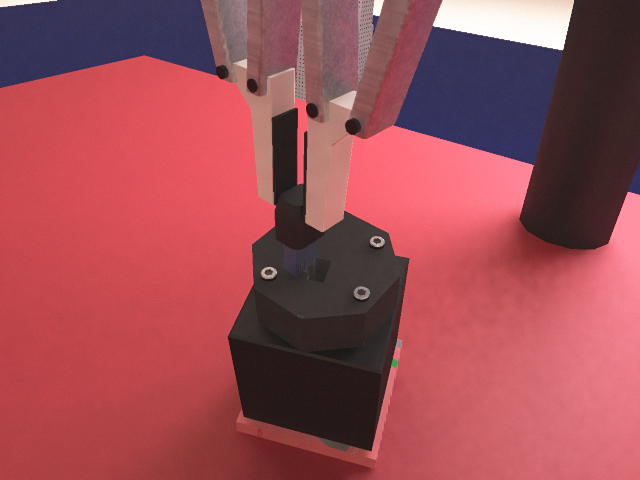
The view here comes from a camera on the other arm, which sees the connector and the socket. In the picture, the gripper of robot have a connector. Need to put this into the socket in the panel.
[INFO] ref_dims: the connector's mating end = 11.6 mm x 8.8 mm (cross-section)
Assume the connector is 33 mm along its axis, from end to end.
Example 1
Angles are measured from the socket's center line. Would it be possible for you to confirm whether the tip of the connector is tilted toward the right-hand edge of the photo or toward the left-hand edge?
It is tilted toward the left-hand edge.
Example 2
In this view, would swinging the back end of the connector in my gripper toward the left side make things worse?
No
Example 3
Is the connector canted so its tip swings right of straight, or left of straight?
Left
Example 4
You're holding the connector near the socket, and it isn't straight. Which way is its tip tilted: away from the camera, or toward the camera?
toward
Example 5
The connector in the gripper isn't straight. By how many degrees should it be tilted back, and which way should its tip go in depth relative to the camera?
7°, tip away from the camera
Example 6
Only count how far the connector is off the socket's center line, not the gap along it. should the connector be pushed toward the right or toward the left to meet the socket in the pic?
toward the right
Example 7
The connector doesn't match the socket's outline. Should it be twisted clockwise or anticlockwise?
anticlockwise
